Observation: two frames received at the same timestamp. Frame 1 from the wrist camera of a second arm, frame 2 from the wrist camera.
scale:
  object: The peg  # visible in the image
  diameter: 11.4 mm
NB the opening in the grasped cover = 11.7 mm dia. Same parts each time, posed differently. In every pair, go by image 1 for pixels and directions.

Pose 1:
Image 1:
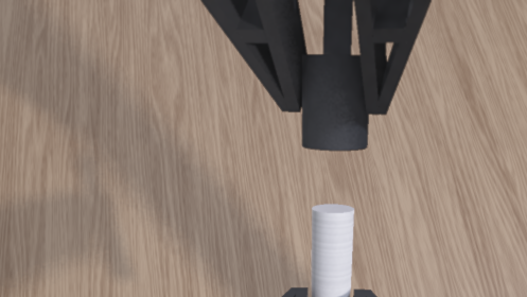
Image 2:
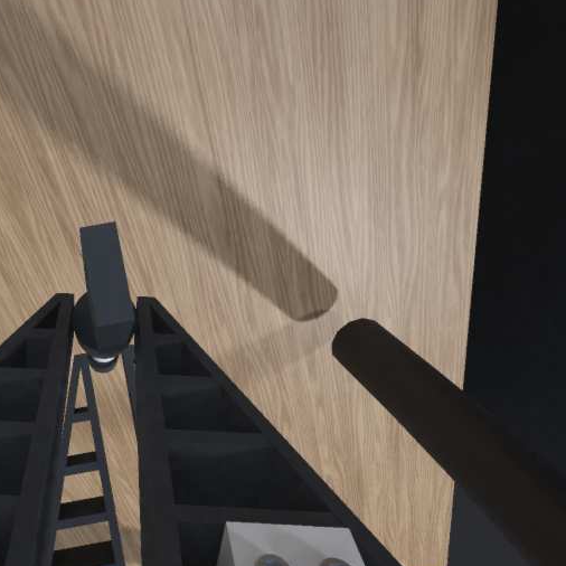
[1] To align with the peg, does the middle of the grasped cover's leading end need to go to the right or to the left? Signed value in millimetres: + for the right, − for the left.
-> 0.0
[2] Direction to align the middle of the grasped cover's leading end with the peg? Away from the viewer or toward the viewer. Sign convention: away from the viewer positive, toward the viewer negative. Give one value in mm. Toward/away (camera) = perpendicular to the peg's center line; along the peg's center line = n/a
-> 0.0
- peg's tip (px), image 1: (333, 208)
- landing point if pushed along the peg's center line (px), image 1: (333, 208)

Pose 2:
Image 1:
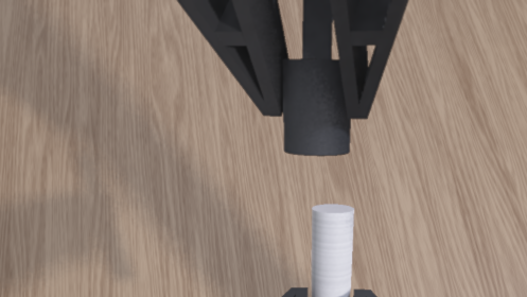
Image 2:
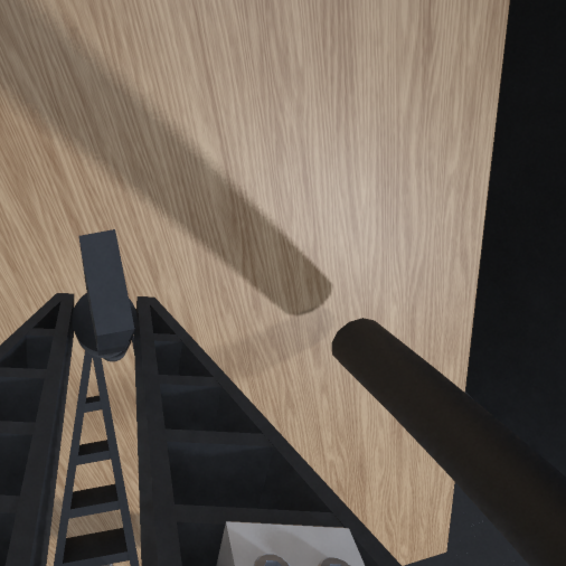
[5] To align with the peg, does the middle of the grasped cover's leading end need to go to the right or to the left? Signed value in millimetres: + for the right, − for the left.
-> 4.6
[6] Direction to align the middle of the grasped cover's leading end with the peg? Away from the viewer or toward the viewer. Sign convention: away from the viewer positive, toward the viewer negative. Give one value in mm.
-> 1.5
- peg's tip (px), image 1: (333, 208)
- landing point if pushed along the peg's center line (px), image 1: (315, 209)

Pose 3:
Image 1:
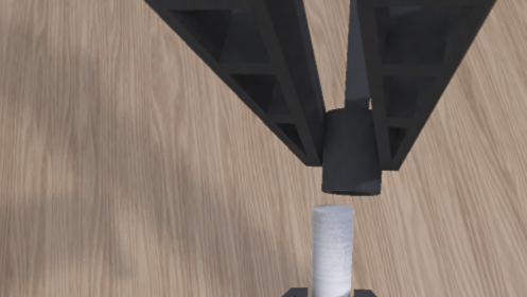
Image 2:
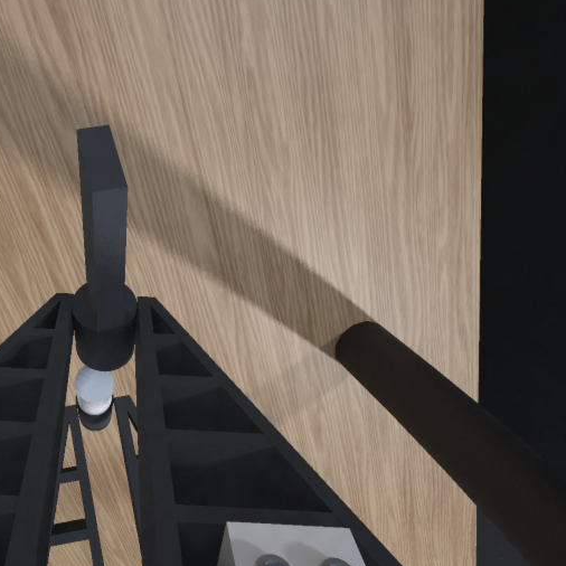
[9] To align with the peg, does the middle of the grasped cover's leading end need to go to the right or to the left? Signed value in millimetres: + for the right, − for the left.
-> -4.8
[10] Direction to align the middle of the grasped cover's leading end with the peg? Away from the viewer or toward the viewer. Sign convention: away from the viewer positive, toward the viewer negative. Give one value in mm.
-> -9.6
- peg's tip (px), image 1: (333, 208)
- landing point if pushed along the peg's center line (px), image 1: (350, 201)

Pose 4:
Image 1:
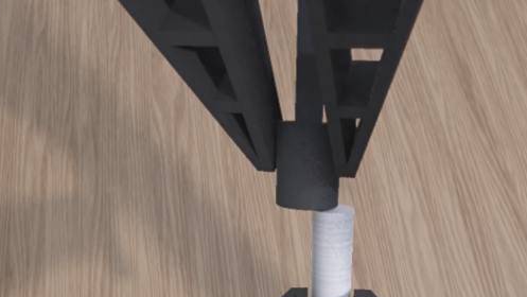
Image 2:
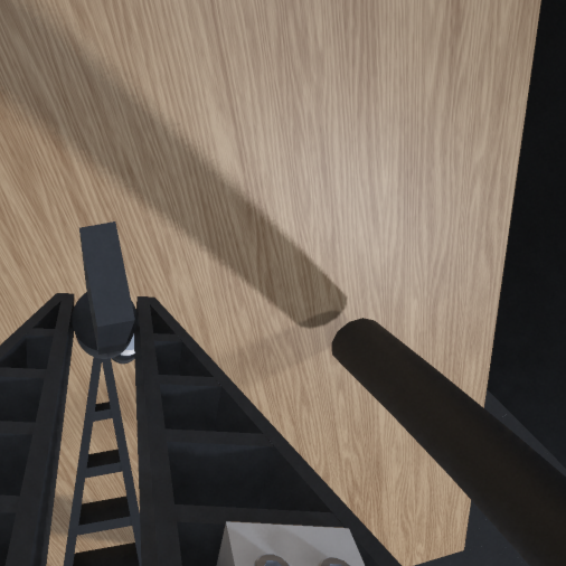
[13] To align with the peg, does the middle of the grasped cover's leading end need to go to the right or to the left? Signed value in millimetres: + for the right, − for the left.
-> 7.1
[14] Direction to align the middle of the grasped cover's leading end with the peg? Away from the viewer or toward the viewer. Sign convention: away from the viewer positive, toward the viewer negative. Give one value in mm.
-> -1.6
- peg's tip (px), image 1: (333, 208)
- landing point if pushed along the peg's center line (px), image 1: (306, 206)

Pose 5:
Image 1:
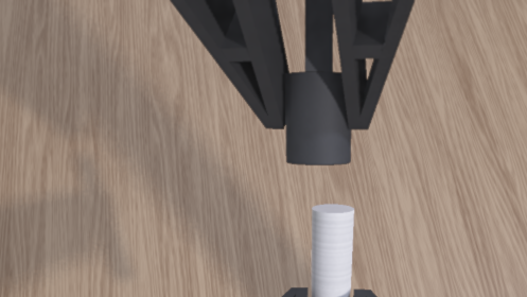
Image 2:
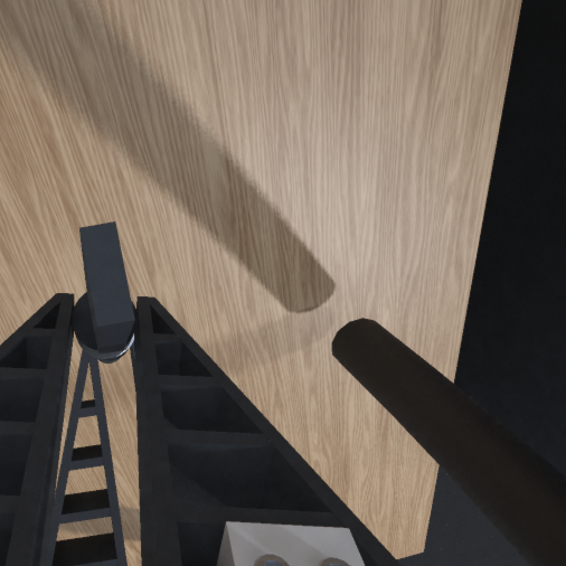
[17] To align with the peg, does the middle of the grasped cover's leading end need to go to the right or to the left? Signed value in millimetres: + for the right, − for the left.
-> 4.1
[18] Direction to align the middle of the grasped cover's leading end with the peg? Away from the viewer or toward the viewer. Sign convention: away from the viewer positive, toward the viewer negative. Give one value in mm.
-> -0.9
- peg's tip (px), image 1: (333, 208)
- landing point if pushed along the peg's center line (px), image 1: (317, 207)

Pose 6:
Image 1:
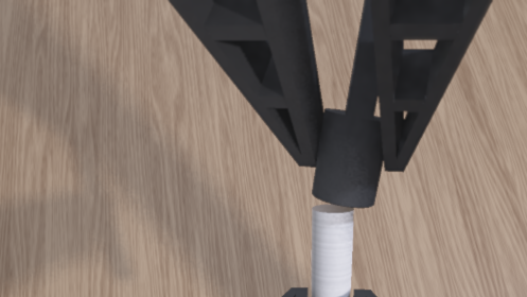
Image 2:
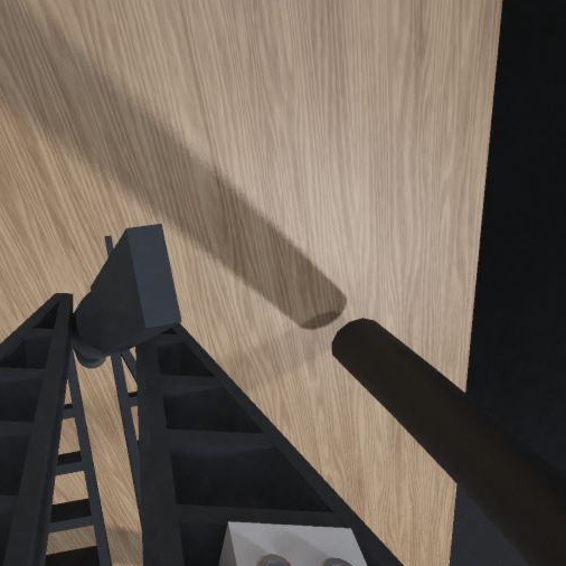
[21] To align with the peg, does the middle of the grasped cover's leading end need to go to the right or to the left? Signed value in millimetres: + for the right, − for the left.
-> -2.6
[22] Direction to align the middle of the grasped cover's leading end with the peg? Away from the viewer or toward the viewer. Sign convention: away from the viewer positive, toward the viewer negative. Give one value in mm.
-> 1.5
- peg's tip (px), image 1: (333, 208)
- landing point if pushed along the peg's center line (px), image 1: (342, 210)
